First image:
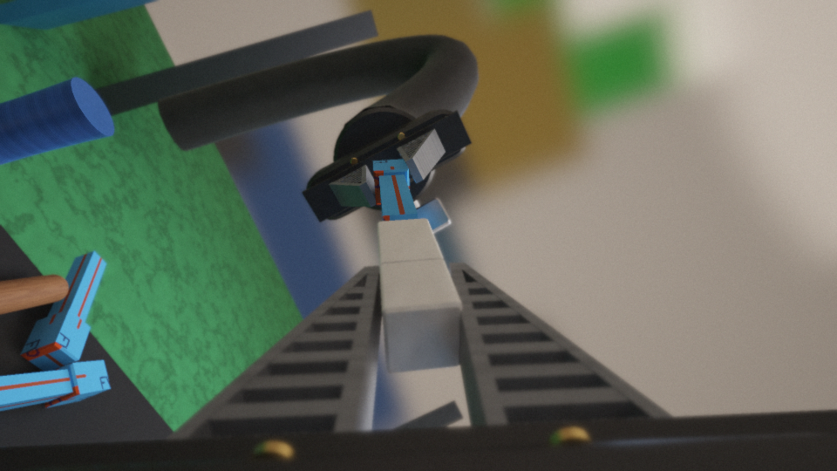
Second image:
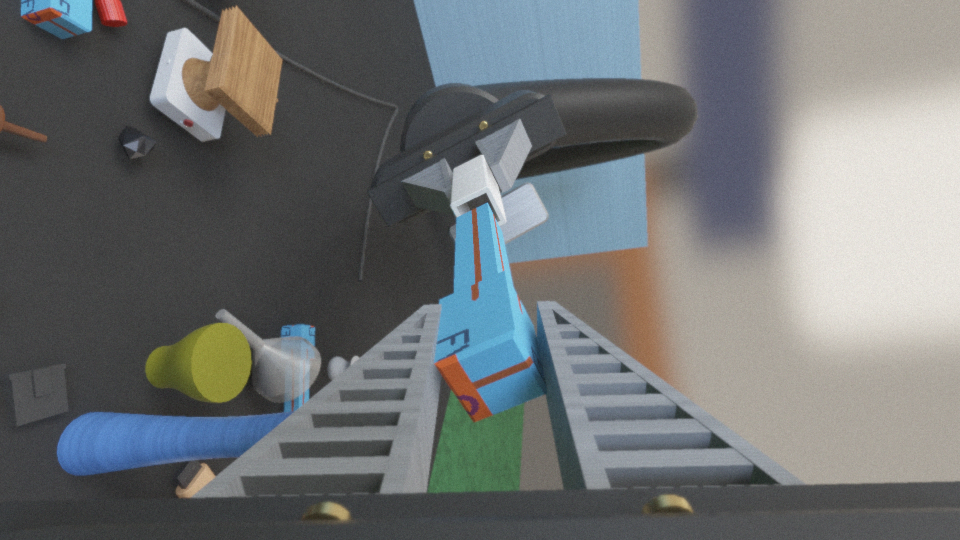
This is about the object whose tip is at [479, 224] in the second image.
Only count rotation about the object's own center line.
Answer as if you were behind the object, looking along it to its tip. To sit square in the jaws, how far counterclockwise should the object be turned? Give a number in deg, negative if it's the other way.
-24.2
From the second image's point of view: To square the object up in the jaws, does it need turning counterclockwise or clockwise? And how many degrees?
clockwise, 24.2°
